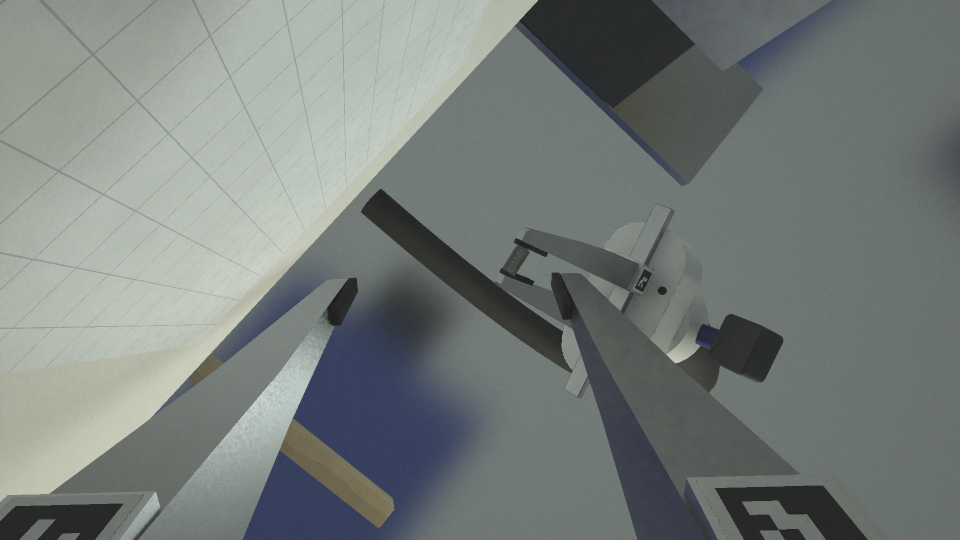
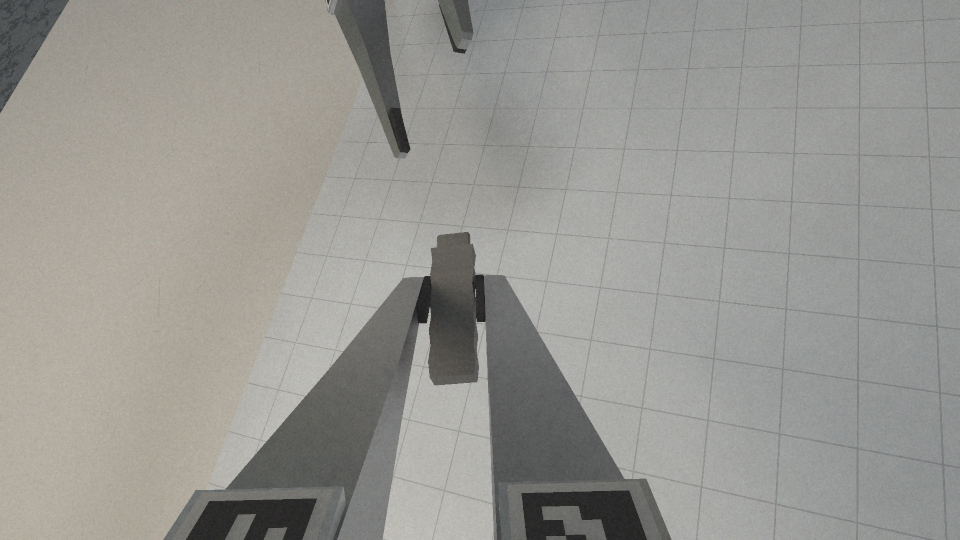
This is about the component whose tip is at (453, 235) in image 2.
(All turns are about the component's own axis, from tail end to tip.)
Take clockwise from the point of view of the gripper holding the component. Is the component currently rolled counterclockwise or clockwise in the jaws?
Counterclockwise
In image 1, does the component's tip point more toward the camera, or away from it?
Toward
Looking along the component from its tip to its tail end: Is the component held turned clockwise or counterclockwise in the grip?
Clockwise
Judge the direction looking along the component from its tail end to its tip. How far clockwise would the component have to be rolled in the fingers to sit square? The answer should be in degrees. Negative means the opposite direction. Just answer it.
7.5
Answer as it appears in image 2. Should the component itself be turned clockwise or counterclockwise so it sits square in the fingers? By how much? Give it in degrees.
Clockwise, 7.5°
